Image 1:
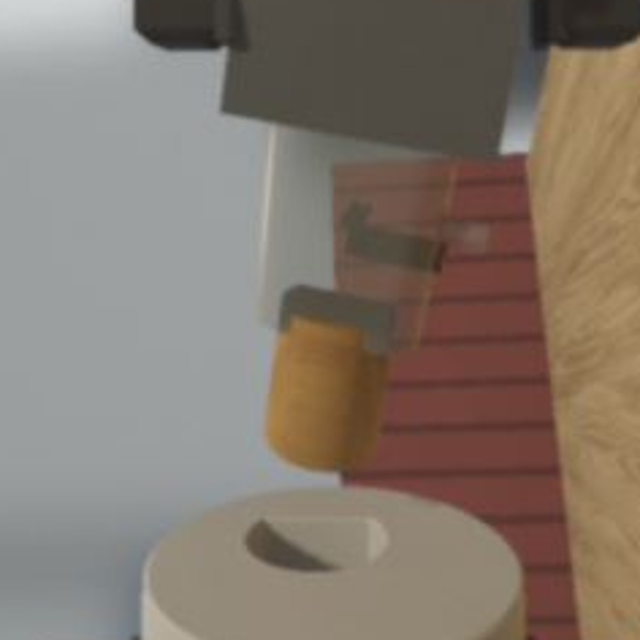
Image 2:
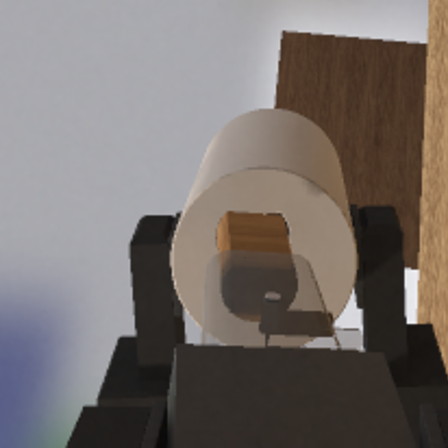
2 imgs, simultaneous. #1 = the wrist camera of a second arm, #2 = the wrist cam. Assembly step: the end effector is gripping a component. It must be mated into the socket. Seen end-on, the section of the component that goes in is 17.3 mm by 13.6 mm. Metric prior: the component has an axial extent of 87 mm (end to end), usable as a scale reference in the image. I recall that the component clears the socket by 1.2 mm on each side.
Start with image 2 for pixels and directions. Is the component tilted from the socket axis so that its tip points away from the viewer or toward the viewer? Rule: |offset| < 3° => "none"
toward
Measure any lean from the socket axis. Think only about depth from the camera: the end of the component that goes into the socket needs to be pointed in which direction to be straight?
Away from the camera
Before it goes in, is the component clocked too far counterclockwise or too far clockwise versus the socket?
clockwise
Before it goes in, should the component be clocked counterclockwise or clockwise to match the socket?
counterclockwise
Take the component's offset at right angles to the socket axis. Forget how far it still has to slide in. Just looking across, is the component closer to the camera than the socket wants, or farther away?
closer
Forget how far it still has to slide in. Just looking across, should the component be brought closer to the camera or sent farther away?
farther away
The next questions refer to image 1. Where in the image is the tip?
(319, 440)
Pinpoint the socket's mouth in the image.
(316, 537)
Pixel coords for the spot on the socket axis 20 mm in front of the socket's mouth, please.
(316, 391)
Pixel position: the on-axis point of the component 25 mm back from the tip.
(342, 281)
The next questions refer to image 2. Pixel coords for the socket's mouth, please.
(253, 237)
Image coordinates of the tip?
(251, 229)
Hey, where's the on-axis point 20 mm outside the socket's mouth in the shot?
(248, 274)
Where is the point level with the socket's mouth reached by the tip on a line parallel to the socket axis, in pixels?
(253, 212)
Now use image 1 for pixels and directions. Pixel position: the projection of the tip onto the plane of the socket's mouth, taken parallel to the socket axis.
(319, 516)
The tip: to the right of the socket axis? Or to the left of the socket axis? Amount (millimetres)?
0 mm
